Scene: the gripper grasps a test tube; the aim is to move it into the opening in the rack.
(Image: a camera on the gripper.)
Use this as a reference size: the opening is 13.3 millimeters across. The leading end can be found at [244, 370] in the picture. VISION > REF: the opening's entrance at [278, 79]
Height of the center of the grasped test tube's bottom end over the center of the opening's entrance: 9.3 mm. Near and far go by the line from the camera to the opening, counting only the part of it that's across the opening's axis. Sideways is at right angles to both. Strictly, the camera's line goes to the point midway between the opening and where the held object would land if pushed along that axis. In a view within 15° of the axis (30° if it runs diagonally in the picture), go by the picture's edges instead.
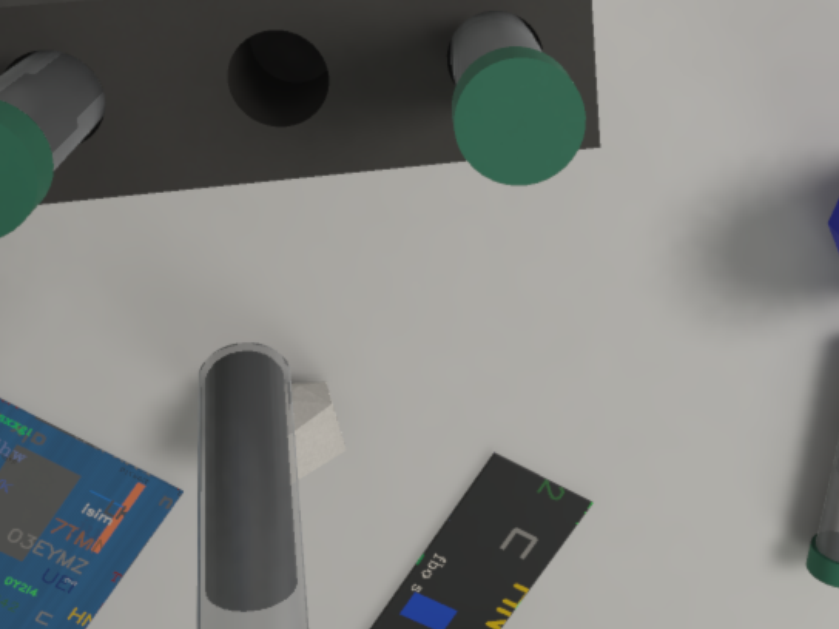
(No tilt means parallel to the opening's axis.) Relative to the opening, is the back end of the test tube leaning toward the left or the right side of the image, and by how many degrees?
Toward the right side, 13 degrees
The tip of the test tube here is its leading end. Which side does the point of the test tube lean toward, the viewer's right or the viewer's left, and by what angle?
The viewer's left, 13°
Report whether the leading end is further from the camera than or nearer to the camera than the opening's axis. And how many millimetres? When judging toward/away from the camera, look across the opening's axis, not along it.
Further, 38 mm
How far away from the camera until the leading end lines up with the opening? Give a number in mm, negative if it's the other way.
-38
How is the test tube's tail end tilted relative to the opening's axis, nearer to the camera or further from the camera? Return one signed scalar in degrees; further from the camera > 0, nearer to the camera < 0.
18
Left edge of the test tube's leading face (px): [203, 366]
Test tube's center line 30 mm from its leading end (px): [250, 557]
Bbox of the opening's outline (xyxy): [227, 29, 329, 127]
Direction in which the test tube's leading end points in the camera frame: [-0.23, -0.65, 0.72]
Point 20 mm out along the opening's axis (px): [263, 116]
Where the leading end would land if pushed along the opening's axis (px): [252, 340]
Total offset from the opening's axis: 39 mm
